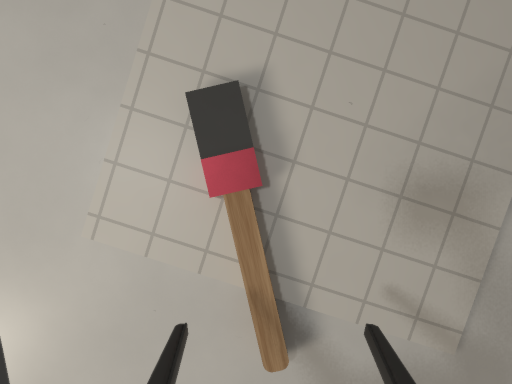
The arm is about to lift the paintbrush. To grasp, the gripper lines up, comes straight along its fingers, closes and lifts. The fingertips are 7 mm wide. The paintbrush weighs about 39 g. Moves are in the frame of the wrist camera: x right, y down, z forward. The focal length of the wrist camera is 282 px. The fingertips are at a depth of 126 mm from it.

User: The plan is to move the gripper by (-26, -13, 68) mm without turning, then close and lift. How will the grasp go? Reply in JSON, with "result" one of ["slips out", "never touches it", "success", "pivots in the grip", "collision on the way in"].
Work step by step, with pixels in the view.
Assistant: Open fingertips: (173, 261) and (288, 261)
Their height above the table: 8 mm
Way in: clear.
The fingers overlap it by 6 mm from their tips.
Width at the pads: 18 mm
Once gripped, the pads press on it head-on.
Weight: about 39 g
Center of mass: (240, 207)
The pads can hold that.
Answer: {"result": "success"}
